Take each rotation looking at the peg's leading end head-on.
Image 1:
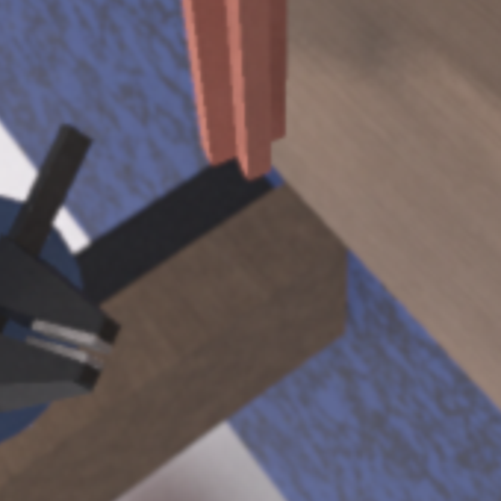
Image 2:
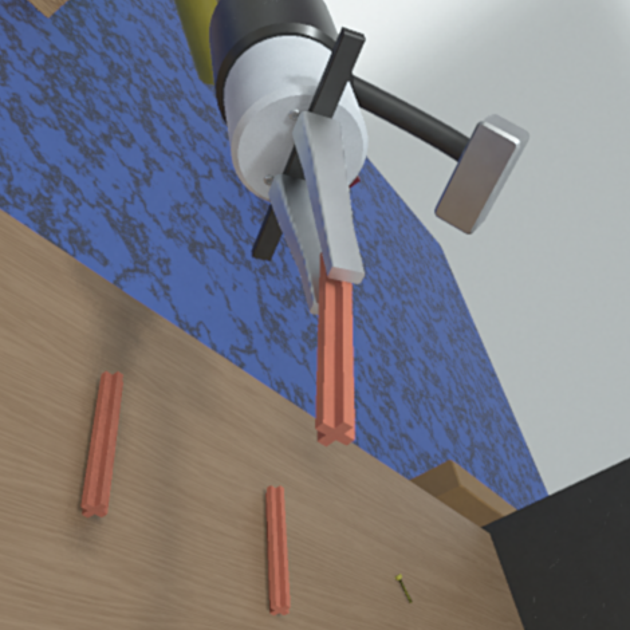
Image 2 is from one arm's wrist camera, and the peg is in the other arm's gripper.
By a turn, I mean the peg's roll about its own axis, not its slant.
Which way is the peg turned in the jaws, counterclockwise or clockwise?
Clockwise

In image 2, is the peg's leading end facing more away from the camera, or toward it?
Toward
